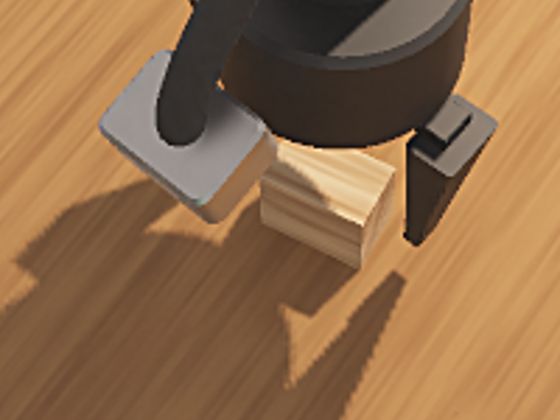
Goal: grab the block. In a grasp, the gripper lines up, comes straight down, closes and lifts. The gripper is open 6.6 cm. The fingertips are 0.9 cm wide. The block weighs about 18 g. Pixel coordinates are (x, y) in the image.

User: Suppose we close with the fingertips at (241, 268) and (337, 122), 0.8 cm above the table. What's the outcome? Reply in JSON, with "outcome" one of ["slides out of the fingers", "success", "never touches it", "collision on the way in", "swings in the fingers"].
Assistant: {"outcome": "success"}
